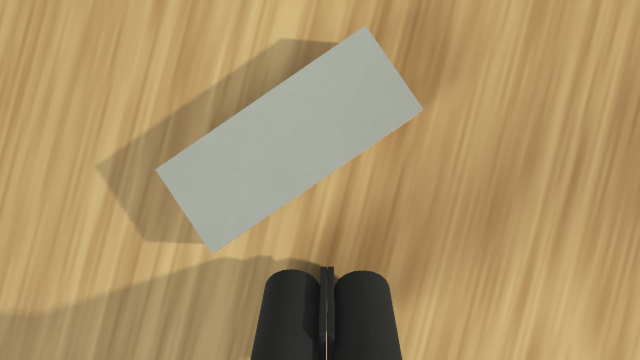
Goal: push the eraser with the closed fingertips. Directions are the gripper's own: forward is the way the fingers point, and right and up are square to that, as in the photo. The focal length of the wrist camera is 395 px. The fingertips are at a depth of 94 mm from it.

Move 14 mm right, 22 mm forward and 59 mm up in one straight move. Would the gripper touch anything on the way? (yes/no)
yes
